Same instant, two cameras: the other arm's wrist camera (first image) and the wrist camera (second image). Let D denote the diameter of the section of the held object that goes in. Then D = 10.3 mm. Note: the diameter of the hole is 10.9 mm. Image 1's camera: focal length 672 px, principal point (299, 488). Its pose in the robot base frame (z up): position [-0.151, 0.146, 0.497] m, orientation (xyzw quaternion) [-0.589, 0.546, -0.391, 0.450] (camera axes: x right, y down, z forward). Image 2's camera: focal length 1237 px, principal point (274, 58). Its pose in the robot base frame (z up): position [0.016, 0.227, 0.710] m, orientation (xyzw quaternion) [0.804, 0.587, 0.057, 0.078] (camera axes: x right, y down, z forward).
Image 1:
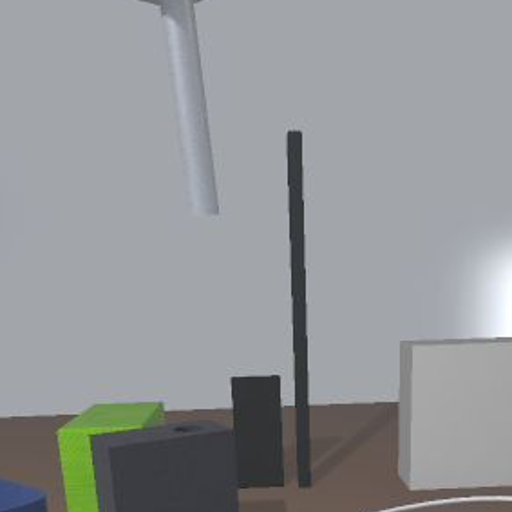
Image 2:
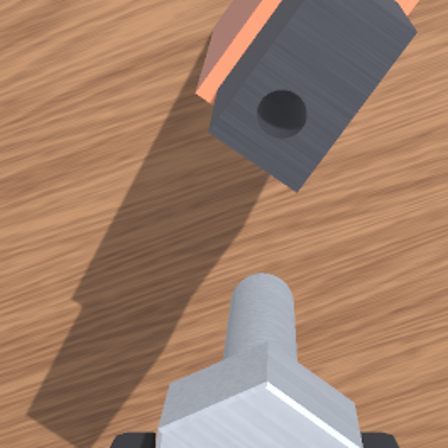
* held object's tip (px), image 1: (204, 215)
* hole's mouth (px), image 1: (188, 428)
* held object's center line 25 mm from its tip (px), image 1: (193, 132)
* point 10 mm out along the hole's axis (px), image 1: (186, 400)
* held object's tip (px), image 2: (262, 304)
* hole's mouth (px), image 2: (281, 114)
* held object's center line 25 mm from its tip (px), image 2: (260, 349)
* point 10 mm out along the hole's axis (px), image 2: (282, 125)
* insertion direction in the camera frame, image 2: [0.00, -0.19, 0.98]
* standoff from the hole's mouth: 71 mm
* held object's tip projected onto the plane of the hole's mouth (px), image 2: (265, 178)
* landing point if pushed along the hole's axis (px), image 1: (218, 421)
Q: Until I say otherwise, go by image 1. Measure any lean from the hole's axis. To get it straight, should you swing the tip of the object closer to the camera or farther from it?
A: closer
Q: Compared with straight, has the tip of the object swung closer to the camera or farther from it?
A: farther
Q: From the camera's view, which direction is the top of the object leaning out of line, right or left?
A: Left
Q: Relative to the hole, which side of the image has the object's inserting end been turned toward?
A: Right
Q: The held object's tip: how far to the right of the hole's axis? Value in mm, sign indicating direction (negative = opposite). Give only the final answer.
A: 11
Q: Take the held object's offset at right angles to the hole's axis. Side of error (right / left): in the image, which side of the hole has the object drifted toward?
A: Right
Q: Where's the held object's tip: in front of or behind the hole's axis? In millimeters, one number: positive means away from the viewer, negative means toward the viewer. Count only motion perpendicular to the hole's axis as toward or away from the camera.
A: 10
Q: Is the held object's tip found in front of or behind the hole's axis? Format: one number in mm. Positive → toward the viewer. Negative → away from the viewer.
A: -10
